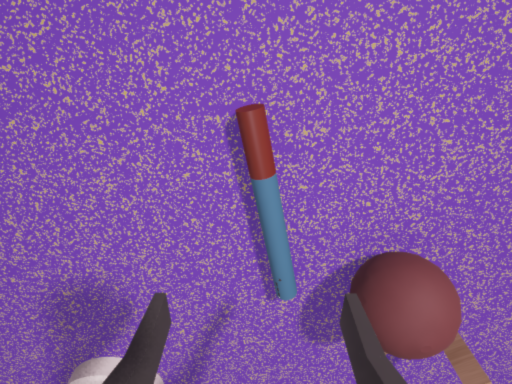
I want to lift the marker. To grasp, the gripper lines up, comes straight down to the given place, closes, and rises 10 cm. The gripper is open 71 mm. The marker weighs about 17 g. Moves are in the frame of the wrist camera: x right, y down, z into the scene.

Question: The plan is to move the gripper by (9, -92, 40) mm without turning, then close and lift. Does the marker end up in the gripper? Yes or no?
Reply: Yes

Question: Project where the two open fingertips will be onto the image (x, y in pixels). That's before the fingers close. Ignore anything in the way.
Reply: (206, 111) and (336, 111)

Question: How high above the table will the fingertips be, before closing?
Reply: 8 mm

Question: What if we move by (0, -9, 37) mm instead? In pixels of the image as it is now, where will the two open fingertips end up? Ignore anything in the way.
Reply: (188, 264) and (322, 265)

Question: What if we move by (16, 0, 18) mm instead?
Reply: (213, 293) and (364, 294)
